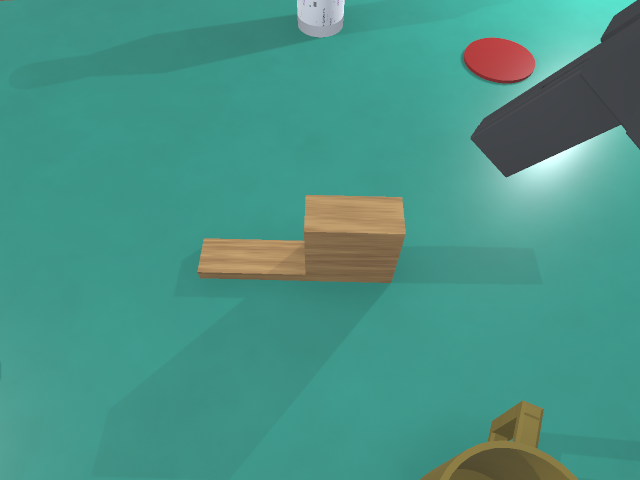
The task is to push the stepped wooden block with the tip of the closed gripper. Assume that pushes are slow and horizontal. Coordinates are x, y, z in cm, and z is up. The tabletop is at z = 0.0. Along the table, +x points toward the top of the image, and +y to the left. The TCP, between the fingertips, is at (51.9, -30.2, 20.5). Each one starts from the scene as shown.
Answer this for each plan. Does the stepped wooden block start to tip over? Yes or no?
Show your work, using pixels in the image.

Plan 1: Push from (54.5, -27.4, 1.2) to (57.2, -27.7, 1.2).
Center of mass: (335, 244)
Path: (375, 293) to (376, 265)
The push is 1.2 cm up, and the edge of the base is 2.0 cm past the center of mass.
Tipping takes table friction over about 1.7, and most tables have less.
Answer: No

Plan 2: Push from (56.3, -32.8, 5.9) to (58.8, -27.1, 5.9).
Center of mass: (335, 244)
Path: (453, 245) to (374, 217)
The push is 5.9 cm up, and the edge of the base is 9.1 cm past the center of mass.
Tipping takes table friction over about 1.5, and most tables have less.
Answer: No
